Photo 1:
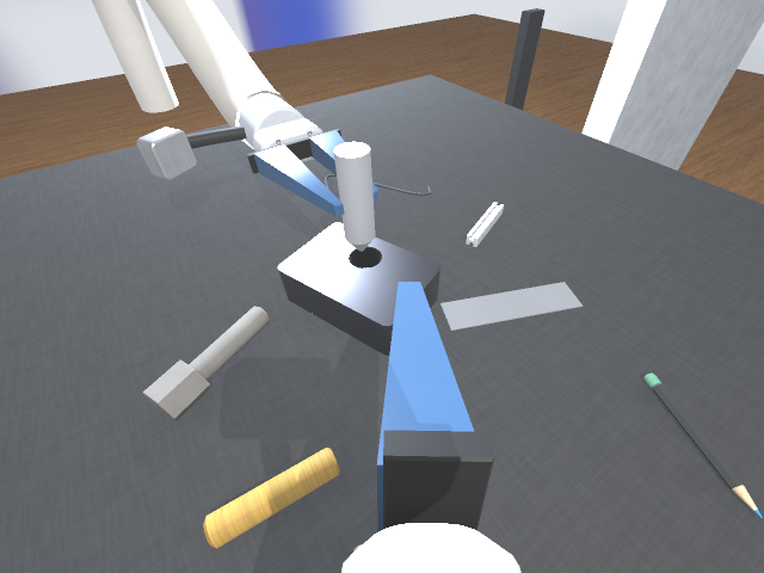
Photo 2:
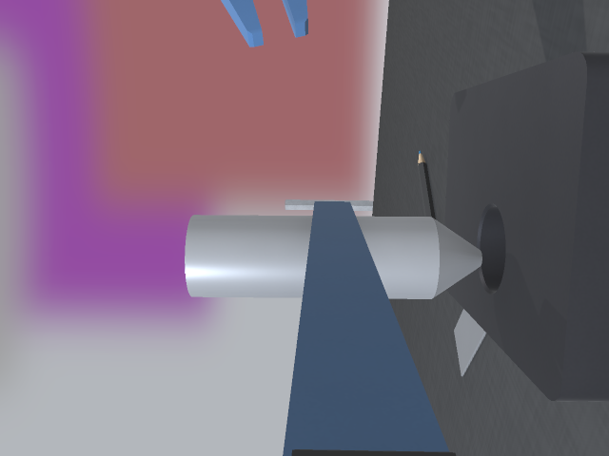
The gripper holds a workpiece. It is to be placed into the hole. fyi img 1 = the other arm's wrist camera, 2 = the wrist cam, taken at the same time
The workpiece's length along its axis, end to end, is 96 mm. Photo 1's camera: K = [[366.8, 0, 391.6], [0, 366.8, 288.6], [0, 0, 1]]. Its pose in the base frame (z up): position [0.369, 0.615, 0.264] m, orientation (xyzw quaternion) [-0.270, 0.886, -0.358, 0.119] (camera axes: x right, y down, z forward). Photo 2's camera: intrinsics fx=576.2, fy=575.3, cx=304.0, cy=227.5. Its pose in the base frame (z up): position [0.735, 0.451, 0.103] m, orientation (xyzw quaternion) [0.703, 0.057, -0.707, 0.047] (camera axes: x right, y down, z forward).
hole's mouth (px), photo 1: (365, 257)
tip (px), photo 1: (361, 249)
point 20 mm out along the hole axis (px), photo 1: (363, 240)
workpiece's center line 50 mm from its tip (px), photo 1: (357, 202)
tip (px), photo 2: (479, 258)
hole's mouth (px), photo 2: (490, 248)
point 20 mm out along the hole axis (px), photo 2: (431, 247)
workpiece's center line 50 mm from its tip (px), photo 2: (330, 257)
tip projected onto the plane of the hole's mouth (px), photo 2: (495, 258)
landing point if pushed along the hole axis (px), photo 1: (361, 253)
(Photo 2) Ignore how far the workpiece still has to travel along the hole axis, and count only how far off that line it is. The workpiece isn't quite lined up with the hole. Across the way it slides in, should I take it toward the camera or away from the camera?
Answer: away
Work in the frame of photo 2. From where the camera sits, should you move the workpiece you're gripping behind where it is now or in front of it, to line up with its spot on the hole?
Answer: Behind
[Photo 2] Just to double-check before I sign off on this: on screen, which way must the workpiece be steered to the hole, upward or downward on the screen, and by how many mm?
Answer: Upward, 3.3 mm
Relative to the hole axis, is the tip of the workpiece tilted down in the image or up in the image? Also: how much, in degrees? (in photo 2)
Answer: 0°
